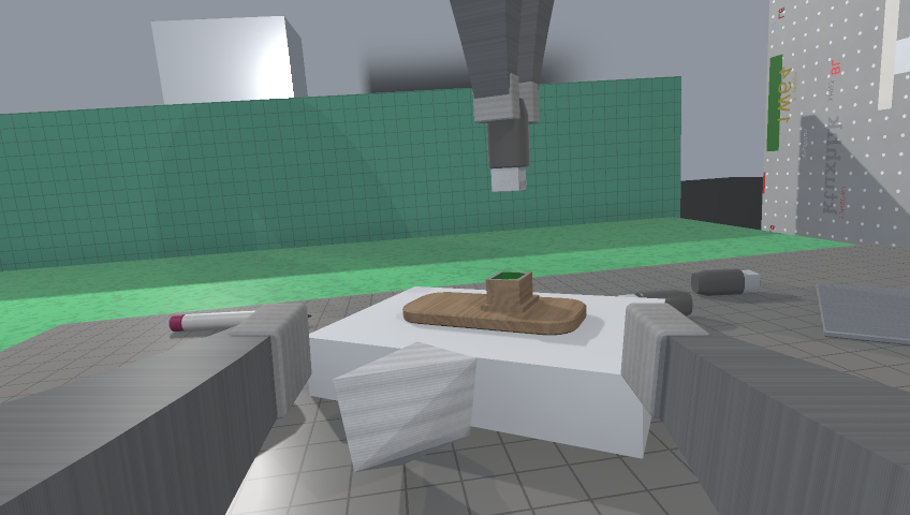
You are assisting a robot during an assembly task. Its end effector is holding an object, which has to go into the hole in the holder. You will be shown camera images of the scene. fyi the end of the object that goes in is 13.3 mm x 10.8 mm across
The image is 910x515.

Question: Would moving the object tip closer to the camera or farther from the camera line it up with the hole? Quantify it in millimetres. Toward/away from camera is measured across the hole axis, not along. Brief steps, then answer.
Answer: Tip at [510, 190], hole at [509, 275]
Gap along the axis ≈ 34.7 mm
Pushed straight in, it lands at [514, 272]
Its miss has a component of 3.1 px farther from the camera
Scale that way ≈ 0.5 px/mm
Offset = 3.1 / 0.5 = 6.2 mm
=> closer, 6.2 mm
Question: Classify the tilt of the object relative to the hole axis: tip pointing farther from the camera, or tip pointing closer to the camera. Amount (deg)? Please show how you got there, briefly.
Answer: If it were straight, the object would be seen about 88° from end-on
It's seen about 87° from end-on
Its tail end leans 88 - 87 = 1° closer to the camera, so its tip points farther from the camera
=> farther, 1 degree
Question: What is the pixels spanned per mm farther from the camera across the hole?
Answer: 0.5
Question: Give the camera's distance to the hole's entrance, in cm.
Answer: 20.5 cm
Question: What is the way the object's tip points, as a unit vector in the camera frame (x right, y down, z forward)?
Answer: [0.06, 0.98, 0.18]
